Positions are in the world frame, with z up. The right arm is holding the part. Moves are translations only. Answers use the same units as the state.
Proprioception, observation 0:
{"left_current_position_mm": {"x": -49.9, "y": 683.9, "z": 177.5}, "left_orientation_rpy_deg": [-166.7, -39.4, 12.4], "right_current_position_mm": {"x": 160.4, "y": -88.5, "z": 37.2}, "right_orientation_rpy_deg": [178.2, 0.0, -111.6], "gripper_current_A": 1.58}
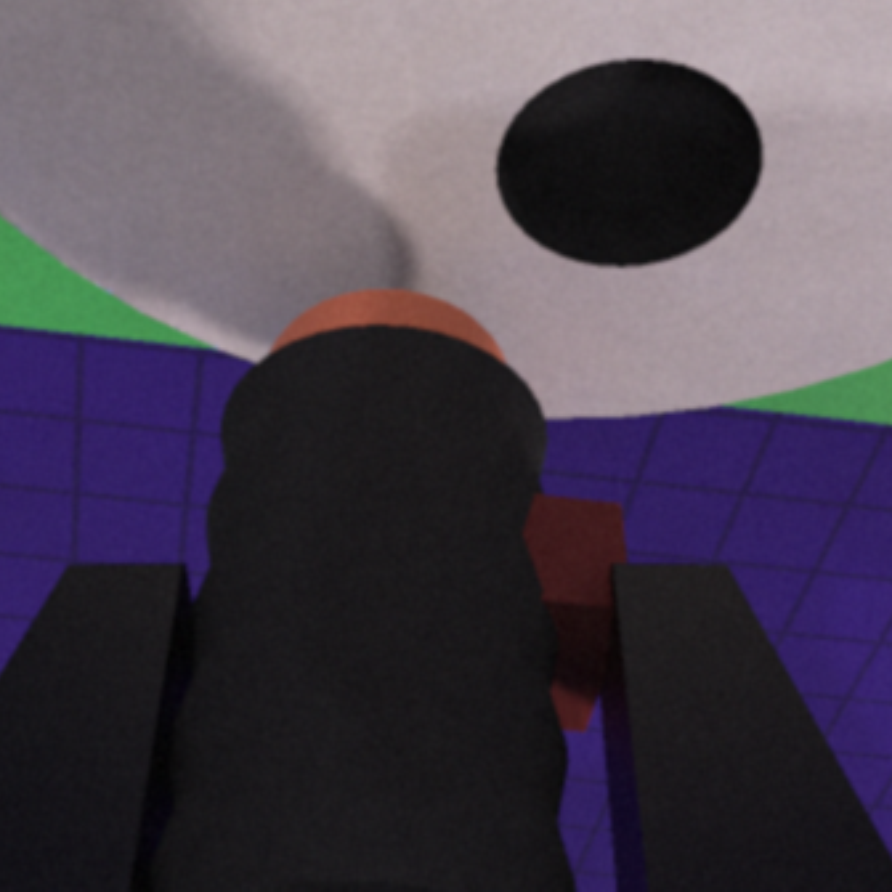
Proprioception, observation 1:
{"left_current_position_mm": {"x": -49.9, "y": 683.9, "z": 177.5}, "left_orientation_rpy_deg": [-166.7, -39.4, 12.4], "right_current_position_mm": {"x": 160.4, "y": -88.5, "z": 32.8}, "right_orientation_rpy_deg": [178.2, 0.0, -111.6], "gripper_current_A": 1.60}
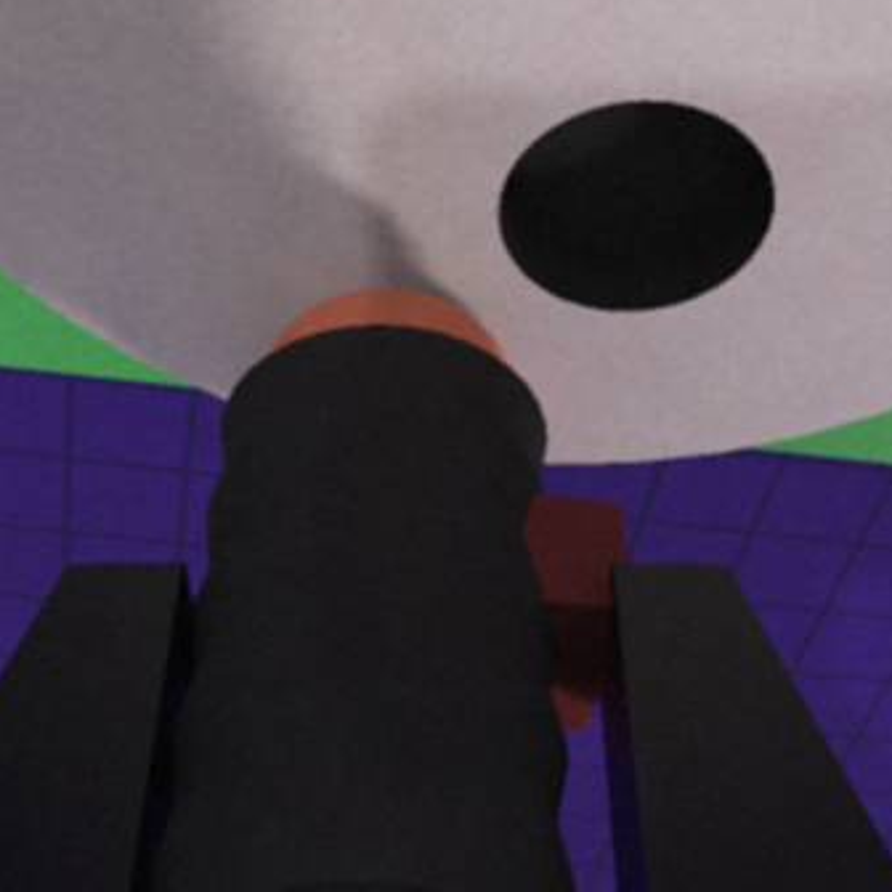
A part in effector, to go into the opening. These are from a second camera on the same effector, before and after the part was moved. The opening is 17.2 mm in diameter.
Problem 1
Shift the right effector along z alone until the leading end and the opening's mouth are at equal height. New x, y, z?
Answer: {"x": 160.4, "y": -88.5, "z": 32.6}
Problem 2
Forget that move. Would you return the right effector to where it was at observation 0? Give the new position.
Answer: {"x": 160.4, "y": -88.5, "z": 37.2}
